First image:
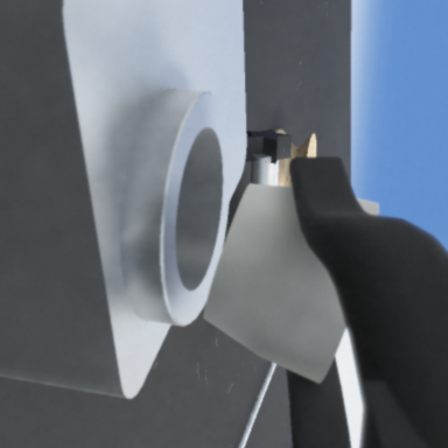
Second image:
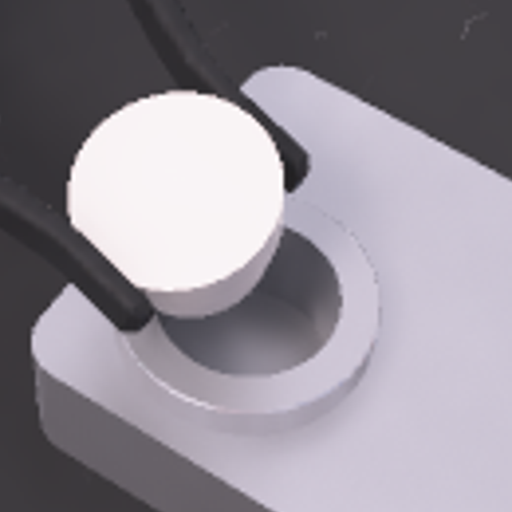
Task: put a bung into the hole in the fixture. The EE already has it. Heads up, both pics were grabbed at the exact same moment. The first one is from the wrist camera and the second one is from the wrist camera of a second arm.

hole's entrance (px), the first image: (201, 209)
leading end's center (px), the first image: (227, 250)
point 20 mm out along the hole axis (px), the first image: (301, 220)
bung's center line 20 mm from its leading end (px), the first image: (330, 286)
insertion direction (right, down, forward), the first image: [-0.97, -0.10, 0.23]
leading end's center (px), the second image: (193, 244)
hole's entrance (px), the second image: (248, 295)
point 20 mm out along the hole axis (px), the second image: (254, 228)
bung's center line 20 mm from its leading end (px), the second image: (177, 197)
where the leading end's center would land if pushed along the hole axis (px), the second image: (192, 271)
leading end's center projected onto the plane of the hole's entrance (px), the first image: (186, 245)

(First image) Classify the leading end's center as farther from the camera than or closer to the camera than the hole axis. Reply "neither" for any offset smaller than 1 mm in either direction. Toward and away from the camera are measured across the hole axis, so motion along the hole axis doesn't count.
closer

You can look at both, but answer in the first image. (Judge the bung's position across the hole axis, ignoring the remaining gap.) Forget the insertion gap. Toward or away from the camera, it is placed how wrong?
Too much toward the camera

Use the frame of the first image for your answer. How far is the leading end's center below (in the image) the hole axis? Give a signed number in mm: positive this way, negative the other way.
7

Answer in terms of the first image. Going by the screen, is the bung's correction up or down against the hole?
The correction is up on the screen.

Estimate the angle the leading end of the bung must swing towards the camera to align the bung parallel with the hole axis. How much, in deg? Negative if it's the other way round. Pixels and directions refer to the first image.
-8.7

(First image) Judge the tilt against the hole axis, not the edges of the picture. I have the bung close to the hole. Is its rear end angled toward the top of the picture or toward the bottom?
Bottom

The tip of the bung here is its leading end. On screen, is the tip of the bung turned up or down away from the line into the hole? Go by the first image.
up

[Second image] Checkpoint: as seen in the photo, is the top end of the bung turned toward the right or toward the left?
left

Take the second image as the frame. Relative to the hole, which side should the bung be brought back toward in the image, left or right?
Right

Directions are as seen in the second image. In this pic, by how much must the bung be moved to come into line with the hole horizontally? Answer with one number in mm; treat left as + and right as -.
-10 mm

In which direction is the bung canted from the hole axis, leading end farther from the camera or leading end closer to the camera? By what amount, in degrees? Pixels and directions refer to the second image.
farther, 12.8°

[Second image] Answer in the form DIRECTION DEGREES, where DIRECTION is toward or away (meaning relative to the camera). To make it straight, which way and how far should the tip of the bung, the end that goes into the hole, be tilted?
toward 12.8
